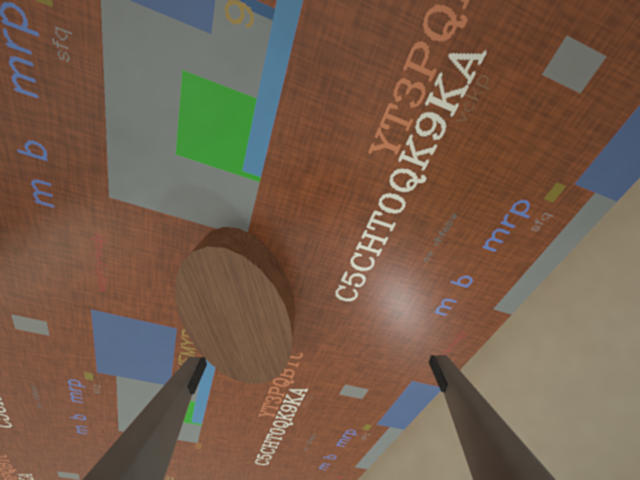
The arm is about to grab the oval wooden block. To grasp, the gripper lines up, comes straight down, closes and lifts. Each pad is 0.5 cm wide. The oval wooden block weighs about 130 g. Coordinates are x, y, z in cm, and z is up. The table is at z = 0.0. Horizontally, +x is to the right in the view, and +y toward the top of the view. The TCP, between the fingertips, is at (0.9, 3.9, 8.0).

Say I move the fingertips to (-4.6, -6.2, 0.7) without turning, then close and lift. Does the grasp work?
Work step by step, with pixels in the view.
Open fingertips: (199, 362) and (312, 361)
Their height above the table: 0.7 cm
Way in: clear.
The fingers overlap it by 2.1 cm from their tips.
They meet a corner or a slope.
That's too steep for friction to hold.
Answer: No

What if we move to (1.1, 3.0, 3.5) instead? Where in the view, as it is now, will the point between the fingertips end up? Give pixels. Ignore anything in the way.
(320, 305)

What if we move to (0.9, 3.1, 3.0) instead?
(318, 299)

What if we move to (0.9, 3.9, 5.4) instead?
(318, 317)

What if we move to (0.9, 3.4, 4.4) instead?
(318, 310)

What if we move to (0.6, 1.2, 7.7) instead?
(312, 388)

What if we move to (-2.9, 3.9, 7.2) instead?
(238, 345)

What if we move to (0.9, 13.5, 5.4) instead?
(317, 122)

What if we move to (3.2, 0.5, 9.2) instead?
(367, 429)
